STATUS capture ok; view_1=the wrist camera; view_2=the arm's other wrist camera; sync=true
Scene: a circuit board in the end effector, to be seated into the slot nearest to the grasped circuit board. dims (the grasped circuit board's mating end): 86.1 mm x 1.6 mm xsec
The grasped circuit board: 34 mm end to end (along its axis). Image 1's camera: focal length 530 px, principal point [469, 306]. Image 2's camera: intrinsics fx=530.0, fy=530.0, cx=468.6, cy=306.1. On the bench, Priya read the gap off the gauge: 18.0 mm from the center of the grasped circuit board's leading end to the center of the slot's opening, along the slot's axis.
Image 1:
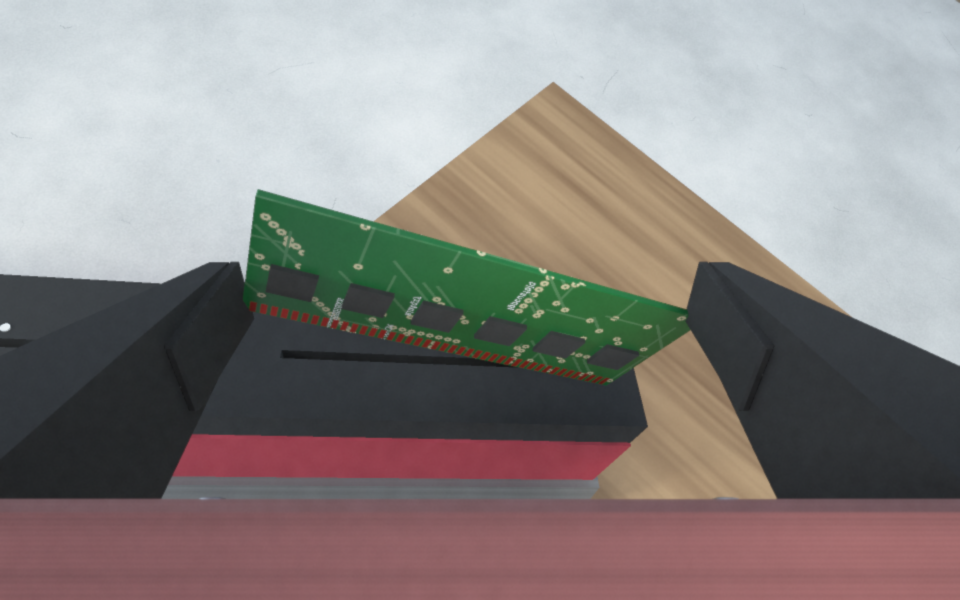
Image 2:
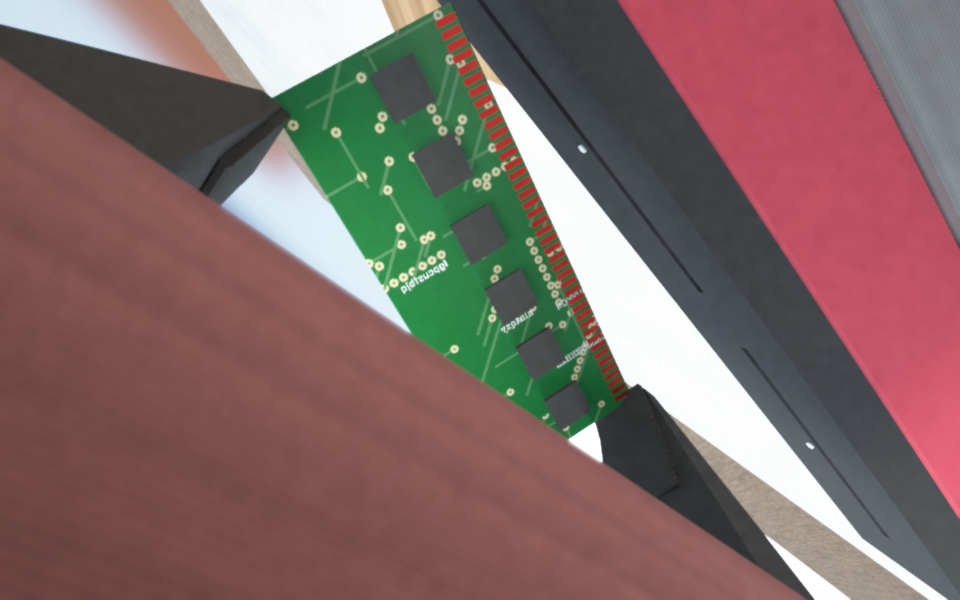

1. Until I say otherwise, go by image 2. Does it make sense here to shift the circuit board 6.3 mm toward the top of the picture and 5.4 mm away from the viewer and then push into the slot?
No. Tilt the circuit board's tail end 12.8° toward the bottom of the picture and 6.7° away from the viewer, pivoting on its leading end. Turn it 2.3° anticlockwise, as seen from its tail end. Then make that move, and guide it straight in.
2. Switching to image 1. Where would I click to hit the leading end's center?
[445, 349]
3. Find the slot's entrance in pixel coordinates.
[453, 361]
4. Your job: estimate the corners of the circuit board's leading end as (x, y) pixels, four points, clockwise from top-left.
[254, 305], [598, 378], [598, 384], [252, 312]
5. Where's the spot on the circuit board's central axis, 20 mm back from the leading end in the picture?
[481, 304]
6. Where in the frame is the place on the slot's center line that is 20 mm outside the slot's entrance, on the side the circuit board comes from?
[464, 319]
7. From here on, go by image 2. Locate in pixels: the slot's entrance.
[591, 147]
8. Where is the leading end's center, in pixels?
[553, 228]
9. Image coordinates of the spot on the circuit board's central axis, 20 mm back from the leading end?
[466, 281]
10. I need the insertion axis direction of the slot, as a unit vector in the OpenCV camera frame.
[0.72, -0.70, -0.01]
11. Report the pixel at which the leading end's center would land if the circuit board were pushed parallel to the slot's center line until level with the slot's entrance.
[620, 163]
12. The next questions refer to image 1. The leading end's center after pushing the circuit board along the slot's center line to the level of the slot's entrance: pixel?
[436, 385]
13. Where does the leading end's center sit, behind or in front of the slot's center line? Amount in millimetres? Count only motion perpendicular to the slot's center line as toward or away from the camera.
7.9 mm in front
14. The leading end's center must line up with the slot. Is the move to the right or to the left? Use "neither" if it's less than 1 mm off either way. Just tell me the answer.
right
